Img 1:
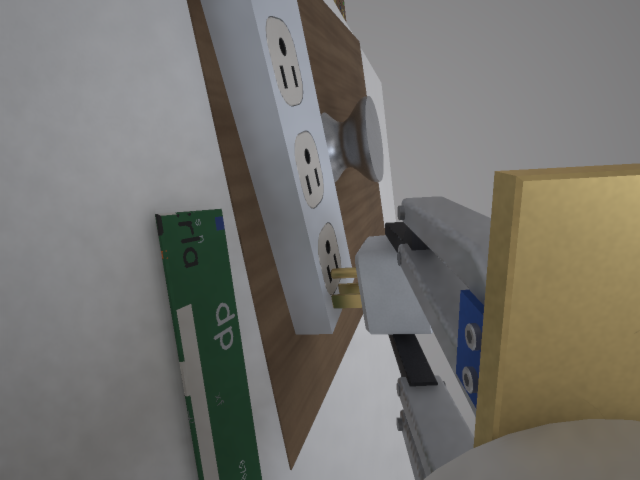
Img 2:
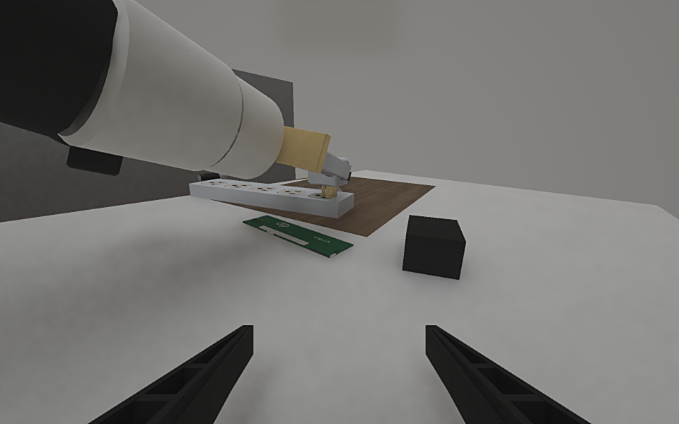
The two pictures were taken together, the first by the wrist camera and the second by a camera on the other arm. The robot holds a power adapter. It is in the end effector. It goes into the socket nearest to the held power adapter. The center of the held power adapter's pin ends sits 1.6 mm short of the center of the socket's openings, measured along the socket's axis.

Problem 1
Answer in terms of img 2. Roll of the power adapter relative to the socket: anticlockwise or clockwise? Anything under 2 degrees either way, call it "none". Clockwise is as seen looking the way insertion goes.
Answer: Clockwise

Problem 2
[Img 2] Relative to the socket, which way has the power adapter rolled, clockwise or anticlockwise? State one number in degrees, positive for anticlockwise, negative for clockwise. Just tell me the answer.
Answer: -7

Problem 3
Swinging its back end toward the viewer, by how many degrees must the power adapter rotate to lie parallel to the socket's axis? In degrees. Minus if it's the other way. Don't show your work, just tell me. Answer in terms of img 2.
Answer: 0

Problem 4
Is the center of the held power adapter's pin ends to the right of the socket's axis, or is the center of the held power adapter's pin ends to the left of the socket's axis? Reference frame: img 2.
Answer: Right

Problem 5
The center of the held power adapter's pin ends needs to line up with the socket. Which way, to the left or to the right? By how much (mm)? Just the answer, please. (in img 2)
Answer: Left, 6 mm

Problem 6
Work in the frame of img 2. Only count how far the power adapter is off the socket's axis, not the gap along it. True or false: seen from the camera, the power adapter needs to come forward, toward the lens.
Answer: False

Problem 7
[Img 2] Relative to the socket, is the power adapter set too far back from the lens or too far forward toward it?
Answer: Too far forward toward the lens, 12 mm.
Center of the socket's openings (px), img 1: [330, 258]
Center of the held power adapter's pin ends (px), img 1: [334, 285]
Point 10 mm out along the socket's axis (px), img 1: [350, 256]
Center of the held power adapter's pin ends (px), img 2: [327, 196]
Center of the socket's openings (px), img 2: [322, 195]
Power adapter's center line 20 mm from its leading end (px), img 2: [327, 179]
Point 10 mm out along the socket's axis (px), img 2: [322, 187]
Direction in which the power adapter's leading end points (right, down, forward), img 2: [-0.03, 0.96, 0.28]
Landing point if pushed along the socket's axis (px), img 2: [327, 198]
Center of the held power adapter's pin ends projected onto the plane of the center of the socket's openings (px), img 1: [330, 285]

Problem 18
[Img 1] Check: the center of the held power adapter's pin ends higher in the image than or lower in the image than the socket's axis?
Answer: Lower

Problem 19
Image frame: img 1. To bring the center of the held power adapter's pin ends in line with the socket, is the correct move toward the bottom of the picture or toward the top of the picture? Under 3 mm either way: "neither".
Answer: Up
